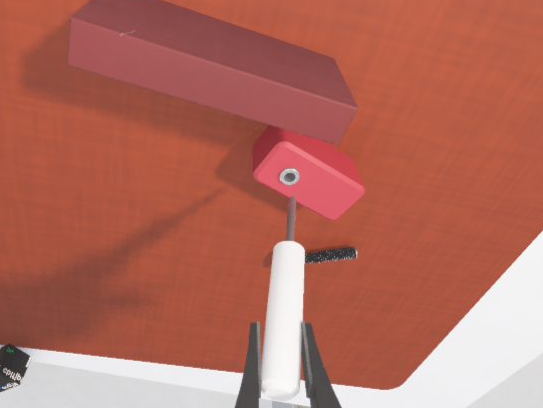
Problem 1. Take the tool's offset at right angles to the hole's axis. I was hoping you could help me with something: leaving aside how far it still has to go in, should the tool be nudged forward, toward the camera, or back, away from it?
forward
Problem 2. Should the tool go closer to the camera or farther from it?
Closer
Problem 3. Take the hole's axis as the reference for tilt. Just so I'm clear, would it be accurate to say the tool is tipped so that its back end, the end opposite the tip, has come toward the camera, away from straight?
No
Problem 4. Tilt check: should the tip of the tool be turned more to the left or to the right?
left
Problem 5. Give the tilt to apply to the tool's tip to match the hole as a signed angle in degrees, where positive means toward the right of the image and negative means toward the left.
-9°
